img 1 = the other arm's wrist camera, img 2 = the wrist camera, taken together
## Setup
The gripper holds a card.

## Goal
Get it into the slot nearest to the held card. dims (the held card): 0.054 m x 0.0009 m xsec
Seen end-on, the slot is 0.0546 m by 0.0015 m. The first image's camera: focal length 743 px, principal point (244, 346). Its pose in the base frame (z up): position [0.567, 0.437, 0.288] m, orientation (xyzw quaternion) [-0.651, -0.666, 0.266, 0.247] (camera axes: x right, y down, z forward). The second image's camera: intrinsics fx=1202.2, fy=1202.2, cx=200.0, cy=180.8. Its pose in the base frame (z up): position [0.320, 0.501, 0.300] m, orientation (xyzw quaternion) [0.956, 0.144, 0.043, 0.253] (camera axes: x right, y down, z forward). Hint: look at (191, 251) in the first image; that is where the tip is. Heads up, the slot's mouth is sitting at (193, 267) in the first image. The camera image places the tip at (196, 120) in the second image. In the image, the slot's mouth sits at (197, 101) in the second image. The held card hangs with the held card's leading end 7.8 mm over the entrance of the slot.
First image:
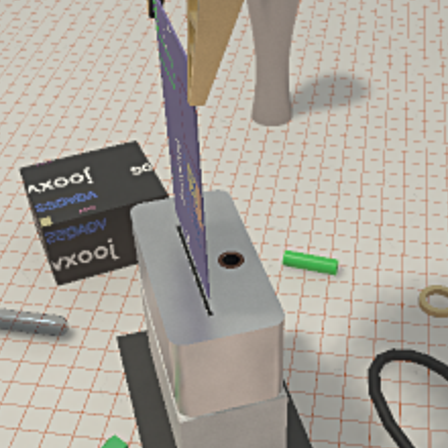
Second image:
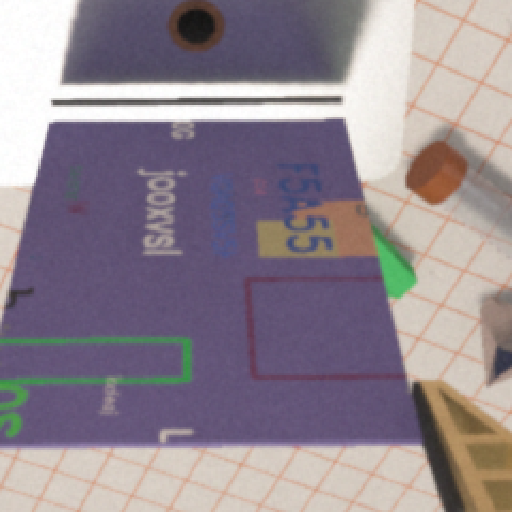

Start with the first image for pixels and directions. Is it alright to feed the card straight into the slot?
Yes. It's lined up and straight, so slide it straight in.
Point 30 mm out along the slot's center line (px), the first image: (187, 204)
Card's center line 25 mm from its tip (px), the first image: (186, 197)
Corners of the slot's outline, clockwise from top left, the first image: (176, 227), (180, 226), (211, 313), (208, 313)
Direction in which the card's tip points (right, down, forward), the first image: [0.02, 0.68, 0.73]
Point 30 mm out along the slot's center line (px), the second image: (198, 181)
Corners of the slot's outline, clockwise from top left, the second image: (55, 99), (338, 96), (337, 103), (56, 106)
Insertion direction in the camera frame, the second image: [-0.01, -0.50, 0.87]
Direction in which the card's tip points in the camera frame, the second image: [0.00, -0.50, 0.87]
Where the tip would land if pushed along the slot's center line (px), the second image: (196, 101)
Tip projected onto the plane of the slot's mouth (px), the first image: (193, 267)
